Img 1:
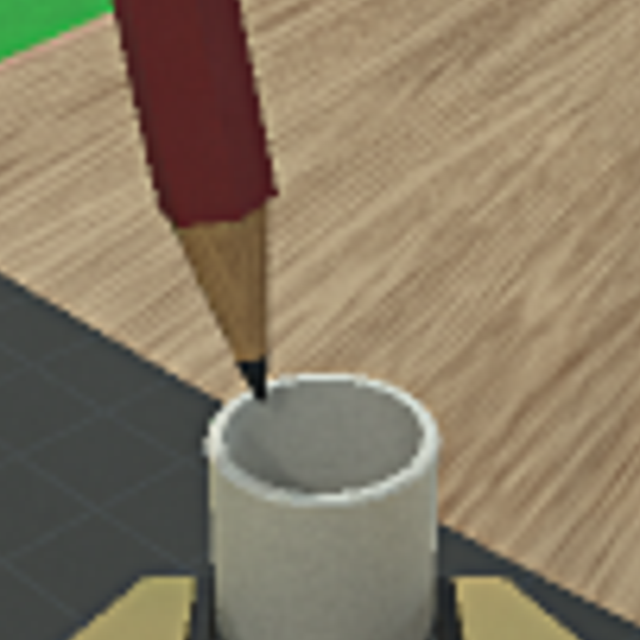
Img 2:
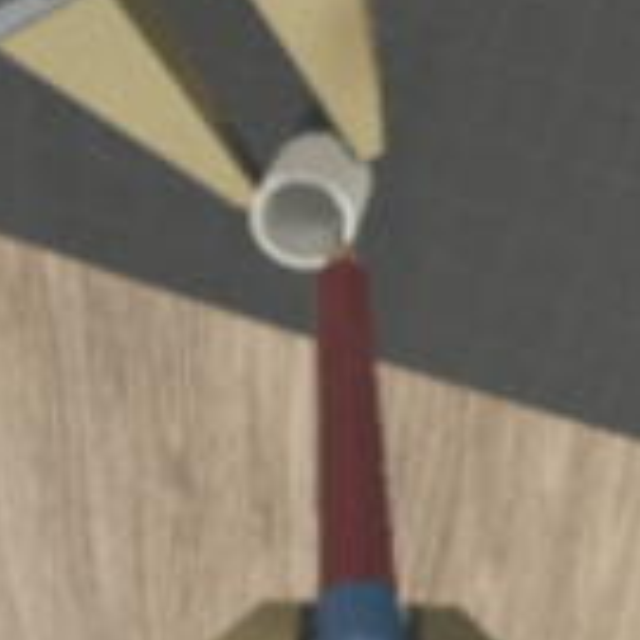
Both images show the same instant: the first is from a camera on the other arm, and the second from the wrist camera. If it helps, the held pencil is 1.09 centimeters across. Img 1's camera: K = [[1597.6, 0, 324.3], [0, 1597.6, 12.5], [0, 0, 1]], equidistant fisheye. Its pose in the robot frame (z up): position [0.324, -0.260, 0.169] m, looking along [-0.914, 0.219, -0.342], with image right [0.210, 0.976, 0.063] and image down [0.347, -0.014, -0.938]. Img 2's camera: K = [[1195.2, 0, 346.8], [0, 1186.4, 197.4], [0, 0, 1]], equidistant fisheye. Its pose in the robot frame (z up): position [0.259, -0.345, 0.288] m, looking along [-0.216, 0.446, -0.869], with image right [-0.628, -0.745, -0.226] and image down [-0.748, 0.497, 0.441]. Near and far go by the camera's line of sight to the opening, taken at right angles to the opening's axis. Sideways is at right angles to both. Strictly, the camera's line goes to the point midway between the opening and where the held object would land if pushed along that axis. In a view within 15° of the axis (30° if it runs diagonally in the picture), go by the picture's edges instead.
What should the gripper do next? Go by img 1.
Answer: Tilt the held pencil's tail end 10 degrees right and 6 degrees to the near side, pivoting on its leading end. Move the held pencil 5.5 mm right and 5.3 mm to the near side. Then push it straight in.
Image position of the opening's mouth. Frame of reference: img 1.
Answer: [323, 433]
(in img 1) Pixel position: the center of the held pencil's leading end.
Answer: [261, 400]
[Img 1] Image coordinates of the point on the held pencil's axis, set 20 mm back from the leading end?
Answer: [217, 201]
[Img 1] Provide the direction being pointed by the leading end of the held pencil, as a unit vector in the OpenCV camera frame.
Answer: [0.18, 0.95, 0.25]
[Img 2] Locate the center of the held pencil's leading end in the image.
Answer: [338, 233]
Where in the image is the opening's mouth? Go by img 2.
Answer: [301, 221]
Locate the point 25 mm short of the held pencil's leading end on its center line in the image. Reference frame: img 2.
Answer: [341, 296]
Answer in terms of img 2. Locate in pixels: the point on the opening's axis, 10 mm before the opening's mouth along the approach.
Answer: [291, 244]
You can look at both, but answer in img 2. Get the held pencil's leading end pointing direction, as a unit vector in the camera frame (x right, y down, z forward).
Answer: [-0.03, -0.43, 0.90]
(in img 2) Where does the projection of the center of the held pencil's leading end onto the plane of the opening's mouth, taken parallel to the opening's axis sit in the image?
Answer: [338, 232]
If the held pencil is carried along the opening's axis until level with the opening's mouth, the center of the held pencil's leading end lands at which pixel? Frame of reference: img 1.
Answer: [261, 401]
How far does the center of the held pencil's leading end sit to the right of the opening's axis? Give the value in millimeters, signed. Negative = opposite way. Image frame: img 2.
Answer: +7.6
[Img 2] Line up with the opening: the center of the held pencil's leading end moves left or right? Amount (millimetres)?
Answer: 7.6 mm left
